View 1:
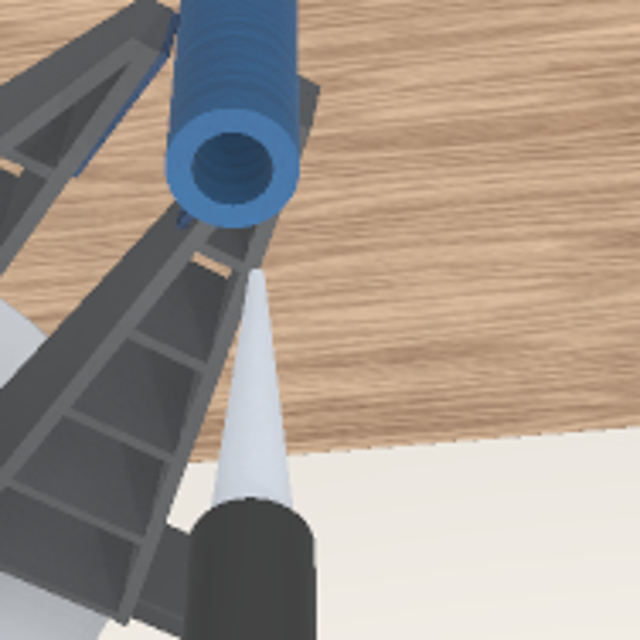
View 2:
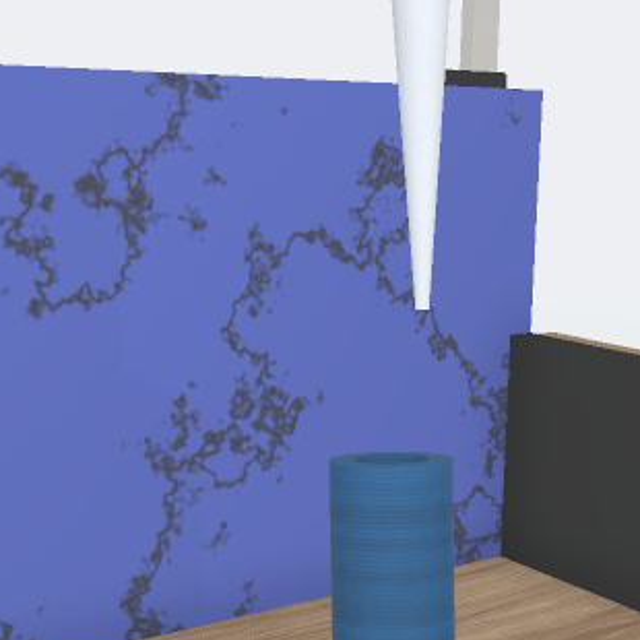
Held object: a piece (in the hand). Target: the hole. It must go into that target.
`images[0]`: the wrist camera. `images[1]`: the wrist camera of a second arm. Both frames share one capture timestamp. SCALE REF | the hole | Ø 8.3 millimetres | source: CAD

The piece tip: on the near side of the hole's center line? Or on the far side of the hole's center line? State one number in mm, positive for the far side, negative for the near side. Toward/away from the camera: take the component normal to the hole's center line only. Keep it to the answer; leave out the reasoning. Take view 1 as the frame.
+2.6

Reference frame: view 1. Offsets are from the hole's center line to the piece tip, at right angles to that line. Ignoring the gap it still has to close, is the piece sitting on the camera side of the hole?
No

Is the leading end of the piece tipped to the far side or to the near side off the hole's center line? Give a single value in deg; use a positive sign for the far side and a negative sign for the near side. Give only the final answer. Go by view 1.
-1

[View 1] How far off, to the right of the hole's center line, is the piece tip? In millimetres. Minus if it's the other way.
+2.7

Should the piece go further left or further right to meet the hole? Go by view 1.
left

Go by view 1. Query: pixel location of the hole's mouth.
[232, 169]

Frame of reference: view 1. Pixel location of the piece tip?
[256, 275]

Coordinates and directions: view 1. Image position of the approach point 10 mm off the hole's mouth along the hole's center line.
[230, 217]

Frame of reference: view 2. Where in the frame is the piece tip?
[422, 309]

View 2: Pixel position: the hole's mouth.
[391, 459]

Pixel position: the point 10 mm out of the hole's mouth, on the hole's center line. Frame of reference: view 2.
[389, 368]

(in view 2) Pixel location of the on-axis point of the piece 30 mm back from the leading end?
[420, 27]

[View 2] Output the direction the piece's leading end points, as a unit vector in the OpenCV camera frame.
[0.01, 1.00, 0.09]

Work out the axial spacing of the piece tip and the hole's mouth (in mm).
16.4 mm

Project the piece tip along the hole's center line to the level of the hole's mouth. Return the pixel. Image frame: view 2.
[424, 459]

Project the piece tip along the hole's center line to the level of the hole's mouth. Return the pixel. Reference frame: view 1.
[258, 192]

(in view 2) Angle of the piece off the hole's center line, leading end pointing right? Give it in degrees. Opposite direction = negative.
0

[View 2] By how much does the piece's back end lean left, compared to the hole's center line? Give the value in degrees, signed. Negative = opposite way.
0
